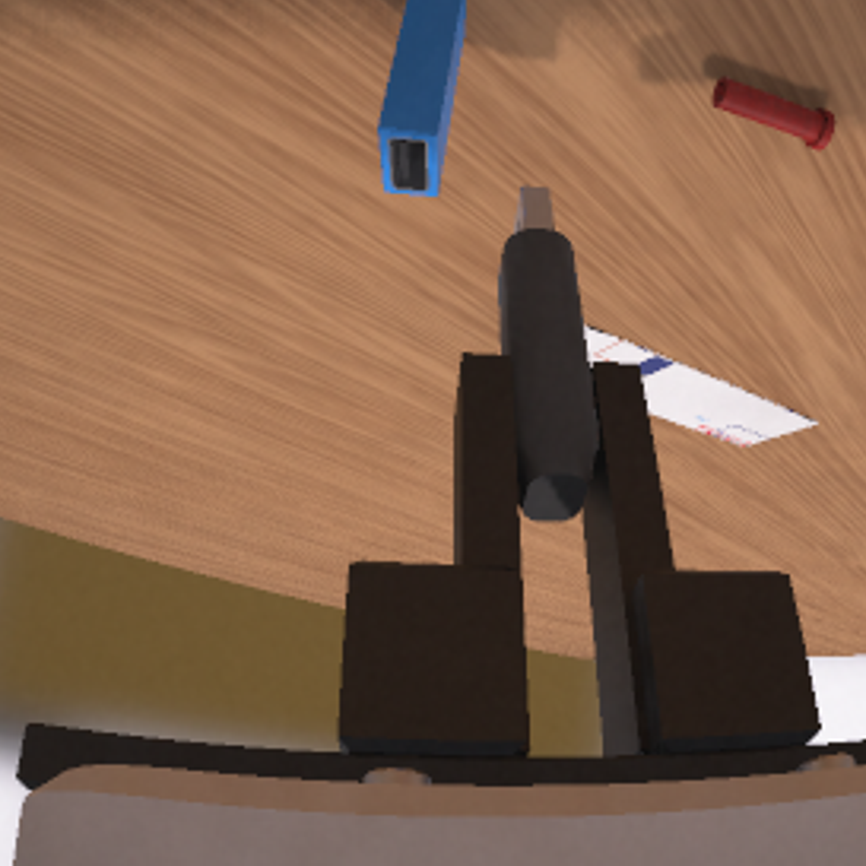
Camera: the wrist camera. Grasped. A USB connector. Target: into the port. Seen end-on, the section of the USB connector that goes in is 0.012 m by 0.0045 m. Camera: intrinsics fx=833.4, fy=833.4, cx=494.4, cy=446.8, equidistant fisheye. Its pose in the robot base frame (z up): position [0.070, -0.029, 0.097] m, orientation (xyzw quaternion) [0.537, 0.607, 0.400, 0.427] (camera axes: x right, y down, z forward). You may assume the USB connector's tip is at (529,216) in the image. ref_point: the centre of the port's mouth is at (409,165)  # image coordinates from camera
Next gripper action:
Tilt the USB connector's rear end 4.4° left and 19.6° farther from the camera, pivoting on its tip. Turn it 2.6° counterclockwise, as seen from its rear end. Shift the USB connector 20 mm left and 3 mm closer to the camera. Then slide it straight in.
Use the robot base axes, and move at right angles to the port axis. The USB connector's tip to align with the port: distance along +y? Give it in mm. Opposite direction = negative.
-20
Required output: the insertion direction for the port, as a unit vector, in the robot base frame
[0.00, 0.00, -1.00]
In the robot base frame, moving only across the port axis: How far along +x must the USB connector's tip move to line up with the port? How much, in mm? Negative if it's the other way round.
-4
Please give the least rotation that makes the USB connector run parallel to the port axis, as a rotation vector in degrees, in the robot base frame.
[5, 19, 0]
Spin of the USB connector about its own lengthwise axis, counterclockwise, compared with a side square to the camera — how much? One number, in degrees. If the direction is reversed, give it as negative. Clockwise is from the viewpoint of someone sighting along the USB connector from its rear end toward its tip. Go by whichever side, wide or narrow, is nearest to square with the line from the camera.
-12.4
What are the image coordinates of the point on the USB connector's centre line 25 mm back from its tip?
(540,327)
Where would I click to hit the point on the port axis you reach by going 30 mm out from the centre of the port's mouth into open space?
(379,336)
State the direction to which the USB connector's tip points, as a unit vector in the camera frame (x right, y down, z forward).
[-0.03, -0.79, 0.61]
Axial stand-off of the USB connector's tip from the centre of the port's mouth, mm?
5 mm
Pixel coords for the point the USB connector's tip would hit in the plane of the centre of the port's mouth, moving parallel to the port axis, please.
(531,193)
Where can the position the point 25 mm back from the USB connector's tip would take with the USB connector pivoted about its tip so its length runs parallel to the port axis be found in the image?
(517,360)
